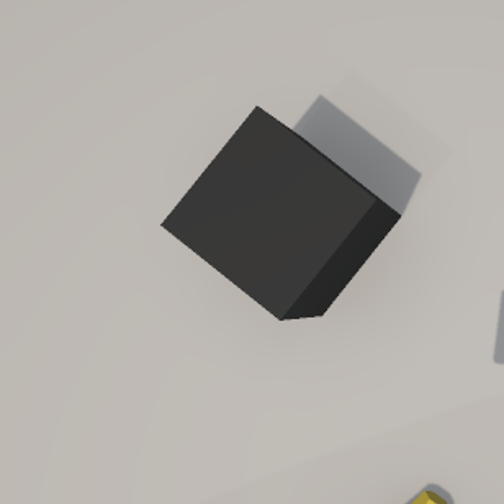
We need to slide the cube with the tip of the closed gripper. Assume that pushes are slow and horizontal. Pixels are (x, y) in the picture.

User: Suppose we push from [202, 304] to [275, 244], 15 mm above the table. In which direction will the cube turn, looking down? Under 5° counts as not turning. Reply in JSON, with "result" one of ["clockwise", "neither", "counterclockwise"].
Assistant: {"result": "neither"}
